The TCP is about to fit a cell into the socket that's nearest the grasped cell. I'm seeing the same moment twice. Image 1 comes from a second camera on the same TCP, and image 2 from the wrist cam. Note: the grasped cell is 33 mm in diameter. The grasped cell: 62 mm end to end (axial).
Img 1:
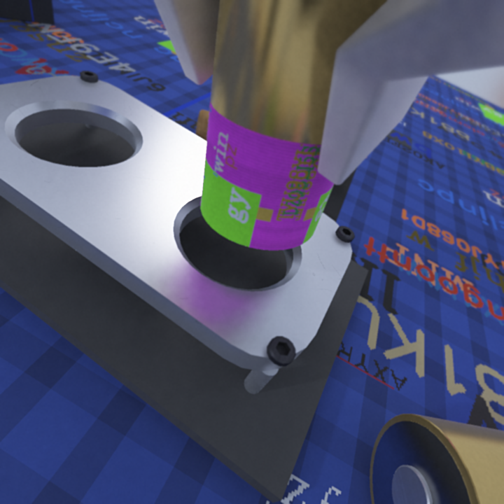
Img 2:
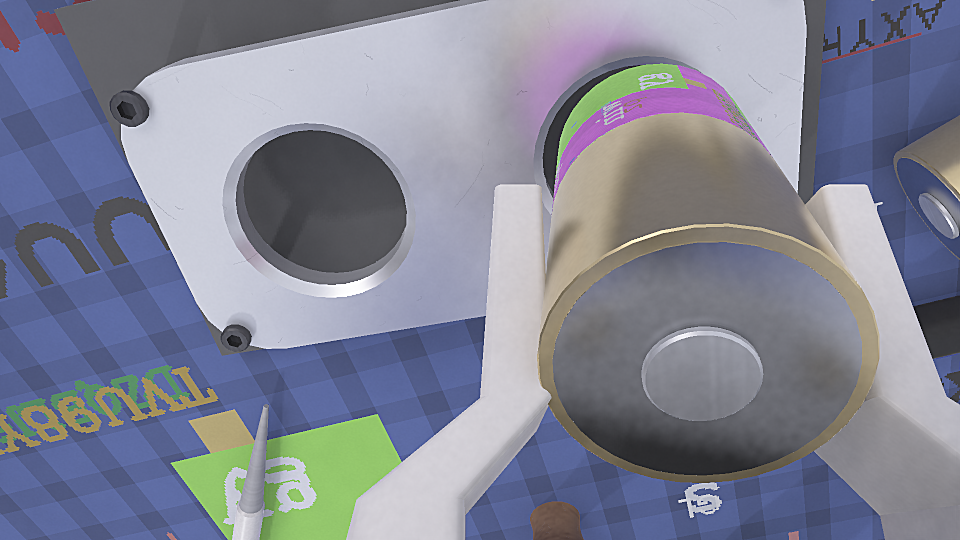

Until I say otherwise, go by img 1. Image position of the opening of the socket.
(240, 236)
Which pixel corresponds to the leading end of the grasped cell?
(259, 212)
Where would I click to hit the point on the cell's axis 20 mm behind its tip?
(275, 144)
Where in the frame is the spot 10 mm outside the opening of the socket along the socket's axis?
(250, 210)
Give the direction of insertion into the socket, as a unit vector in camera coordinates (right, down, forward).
[-0.30, 0.65, 0.70]
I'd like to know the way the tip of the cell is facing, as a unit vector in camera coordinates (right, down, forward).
[-0.19, 0.73, 0.65]
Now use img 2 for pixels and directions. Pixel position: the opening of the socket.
(633, 159)
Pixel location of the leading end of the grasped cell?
(649, 156)
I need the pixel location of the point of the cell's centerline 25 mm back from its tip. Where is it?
(663, 216)
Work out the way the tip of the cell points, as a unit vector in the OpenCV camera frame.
[0.15, -0.50, 0.85]
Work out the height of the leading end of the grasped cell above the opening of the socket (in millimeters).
8
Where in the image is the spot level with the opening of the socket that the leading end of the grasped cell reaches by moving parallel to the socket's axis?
(639, 140)
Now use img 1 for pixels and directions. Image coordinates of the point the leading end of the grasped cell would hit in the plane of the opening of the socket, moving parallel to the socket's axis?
(250, 232)
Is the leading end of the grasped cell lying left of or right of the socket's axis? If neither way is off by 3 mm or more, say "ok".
ok
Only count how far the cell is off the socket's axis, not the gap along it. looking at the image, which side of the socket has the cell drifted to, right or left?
right
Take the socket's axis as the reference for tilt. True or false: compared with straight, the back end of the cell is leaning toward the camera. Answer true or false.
false
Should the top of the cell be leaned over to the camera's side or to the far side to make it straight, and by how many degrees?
To the camera's side, 3 degrees.
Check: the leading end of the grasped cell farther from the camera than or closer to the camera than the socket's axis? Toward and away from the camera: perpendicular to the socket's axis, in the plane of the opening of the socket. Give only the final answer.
farther
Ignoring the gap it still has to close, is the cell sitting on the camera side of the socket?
No
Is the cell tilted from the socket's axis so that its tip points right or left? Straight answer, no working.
right
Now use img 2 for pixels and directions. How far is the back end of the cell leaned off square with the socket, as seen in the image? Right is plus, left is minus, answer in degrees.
-9°
